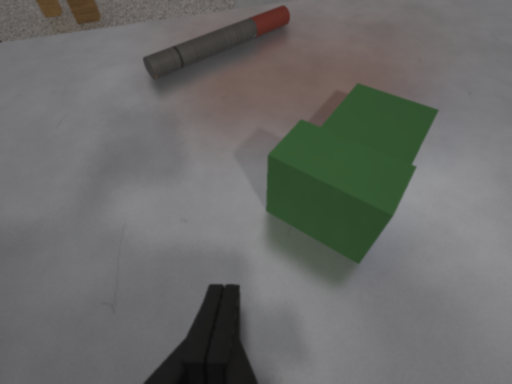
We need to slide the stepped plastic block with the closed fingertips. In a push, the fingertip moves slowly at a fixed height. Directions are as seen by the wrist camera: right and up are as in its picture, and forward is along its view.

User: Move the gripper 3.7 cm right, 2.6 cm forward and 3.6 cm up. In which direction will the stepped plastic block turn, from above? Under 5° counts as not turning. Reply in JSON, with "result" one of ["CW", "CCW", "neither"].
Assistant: {"result": "neither"}
